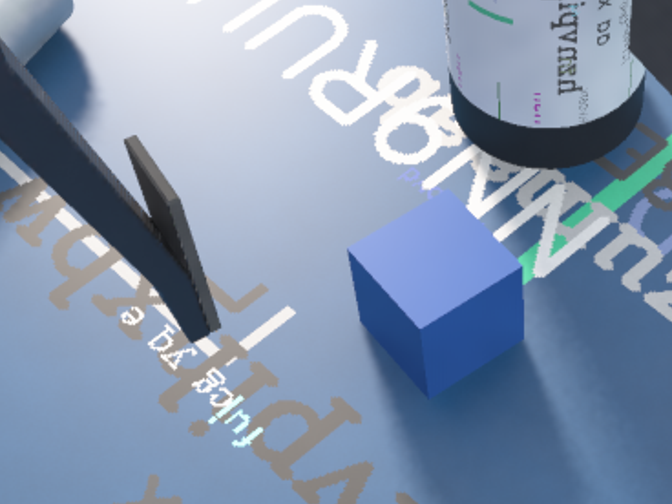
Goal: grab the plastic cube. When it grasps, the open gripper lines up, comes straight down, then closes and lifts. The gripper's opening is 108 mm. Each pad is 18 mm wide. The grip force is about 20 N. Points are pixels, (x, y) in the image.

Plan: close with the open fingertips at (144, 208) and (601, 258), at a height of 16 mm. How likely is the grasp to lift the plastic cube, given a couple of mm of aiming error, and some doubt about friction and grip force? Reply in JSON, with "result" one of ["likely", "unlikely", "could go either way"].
{"result": "unlikely"}
